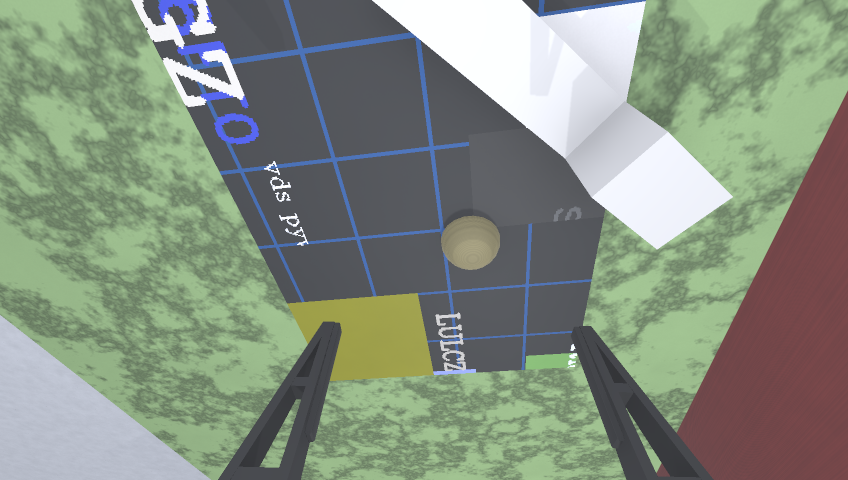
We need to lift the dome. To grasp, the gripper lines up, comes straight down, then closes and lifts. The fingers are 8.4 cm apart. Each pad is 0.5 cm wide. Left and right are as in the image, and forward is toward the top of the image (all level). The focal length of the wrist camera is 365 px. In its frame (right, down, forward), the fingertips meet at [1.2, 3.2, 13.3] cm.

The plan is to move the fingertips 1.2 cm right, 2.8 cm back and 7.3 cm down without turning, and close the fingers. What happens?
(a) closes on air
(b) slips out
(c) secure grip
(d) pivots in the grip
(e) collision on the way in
b
